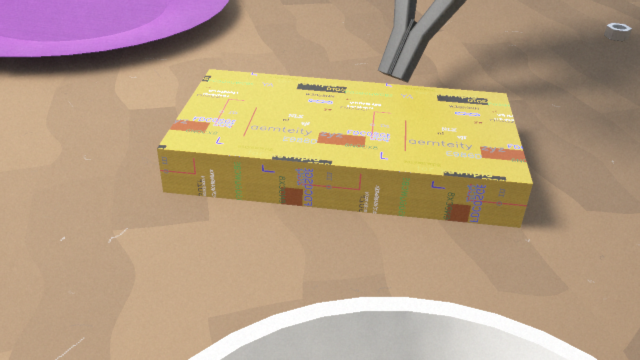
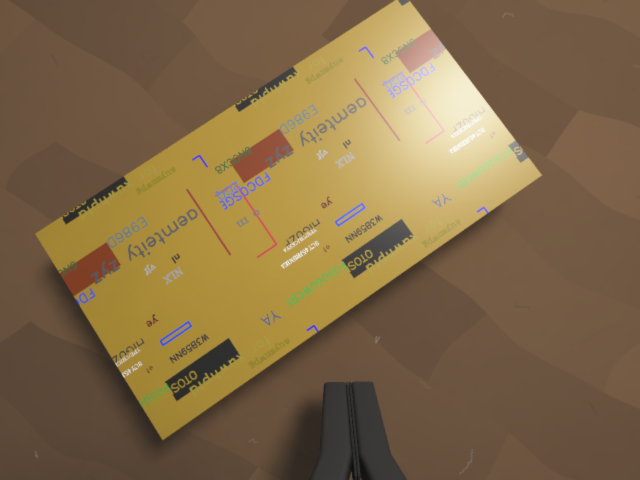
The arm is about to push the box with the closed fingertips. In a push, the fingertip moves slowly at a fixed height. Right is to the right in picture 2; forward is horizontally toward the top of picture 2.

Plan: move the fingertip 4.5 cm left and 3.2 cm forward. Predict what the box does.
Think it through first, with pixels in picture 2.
The push goes from (348, 391) to (230, 303).
In picture 2, it goes mostly left.
The center of mass is at (292, 210).
The push's line passes below the center of mass.
Pushing left, below the center of mass, turns it clockwise.
Answer: It slides, and turns clockwise by about 20° (seen from above).
